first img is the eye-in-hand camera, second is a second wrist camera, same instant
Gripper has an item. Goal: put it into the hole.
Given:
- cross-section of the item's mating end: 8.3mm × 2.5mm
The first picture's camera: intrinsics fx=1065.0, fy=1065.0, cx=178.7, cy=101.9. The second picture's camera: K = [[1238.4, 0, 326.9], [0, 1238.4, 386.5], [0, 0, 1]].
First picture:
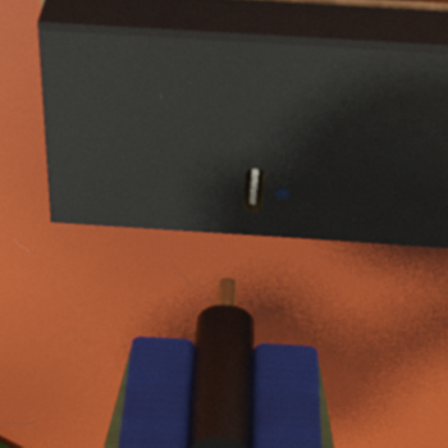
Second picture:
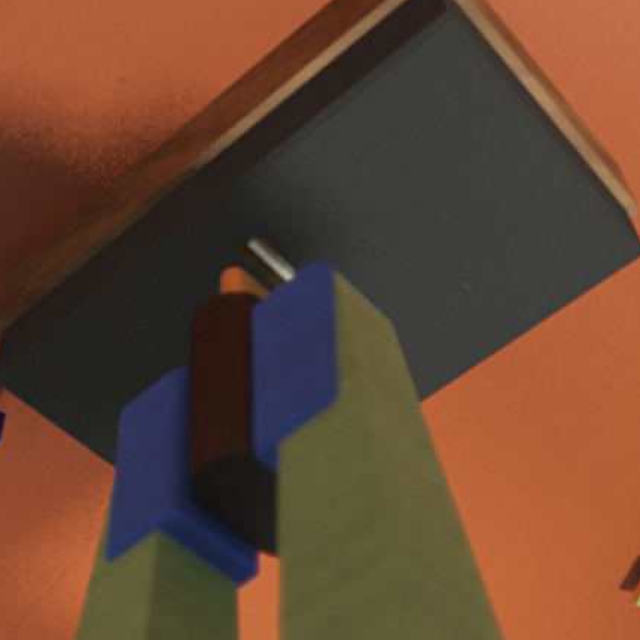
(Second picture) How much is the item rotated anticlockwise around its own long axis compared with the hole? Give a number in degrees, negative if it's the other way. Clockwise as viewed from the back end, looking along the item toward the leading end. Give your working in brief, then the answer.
Across its leading end, its midline runs from (246, 304) to (266, 288)
Matched to the hole, that would run from (246, 304) to (266, 289)
So it's rolled about 1° anticlockwise
Answer: +1

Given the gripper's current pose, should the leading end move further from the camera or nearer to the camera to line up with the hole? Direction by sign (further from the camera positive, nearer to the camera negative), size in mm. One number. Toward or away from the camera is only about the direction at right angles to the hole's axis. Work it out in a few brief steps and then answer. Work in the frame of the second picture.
The second picture: leading end at (256, 296), hole at (272, 266)
The first picture: leading end at (226, 297), hole at (253, 190)
Let g be the gap along the axis, d the offset away from the second picture's camera, and s the offset to the right in the second picture
s ≈ -1.7 mm
In the second picture it looks 2.7 mm out along the axis: 0.56 g + 0.83 d + 0.01 s = 2.7
In the first picture it looks 14.8 mm out along the axis: 0.66 g - 0.55 d - 0.51 s = 14.8
Solving: g = 15.3 mm, d = -7.0 mm
Answer: +7.0

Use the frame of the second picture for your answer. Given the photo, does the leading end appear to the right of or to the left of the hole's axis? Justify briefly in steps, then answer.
Leading end at (256, 296), hole at (272, 266)
Gap along the axis ≈ 15.3 mm
Pushed straight in, it lands at (253, 210)
Its miss has a component of 16.6 px to the left
Scale that way ≈ 9.64 px/mm
Offset = 16.6 / 9.64 = 1.7 mm
Answer: Left
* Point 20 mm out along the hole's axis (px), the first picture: (252, 291)
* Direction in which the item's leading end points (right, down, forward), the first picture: [0.07, -0.59, 0.80]
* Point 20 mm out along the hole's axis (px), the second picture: (279, 386)
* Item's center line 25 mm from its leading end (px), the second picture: (263, 484)
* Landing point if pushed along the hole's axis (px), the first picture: (229, 221)

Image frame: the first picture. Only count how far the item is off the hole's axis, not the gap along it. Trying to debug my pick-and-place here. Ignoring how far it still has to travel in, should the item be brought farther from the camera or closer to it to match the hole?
Closer
